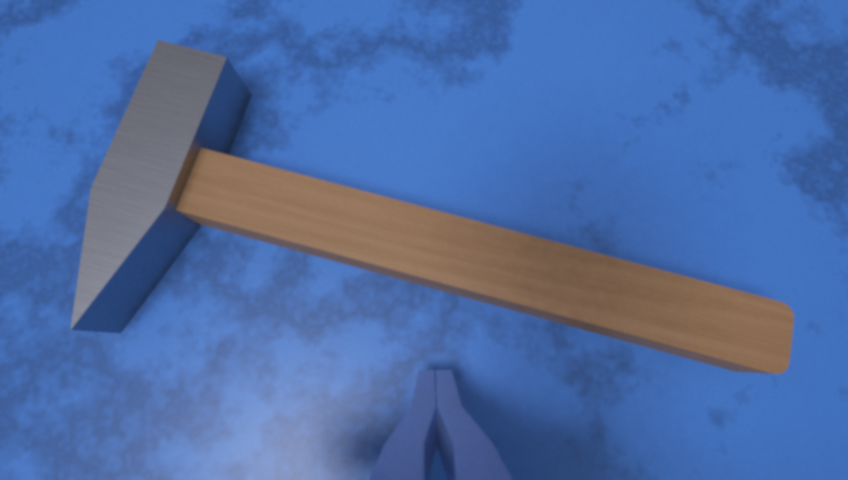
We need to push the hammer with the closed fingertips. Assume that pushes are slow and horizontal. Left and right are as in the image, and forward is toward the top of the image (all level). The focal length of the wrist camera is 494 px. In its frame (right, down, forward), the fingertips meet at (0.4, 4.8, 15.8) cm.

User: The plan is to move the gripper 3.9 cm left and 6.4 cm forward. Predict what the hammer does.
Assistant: It slides, and turns counterclockwise by about 25° (seen from above).
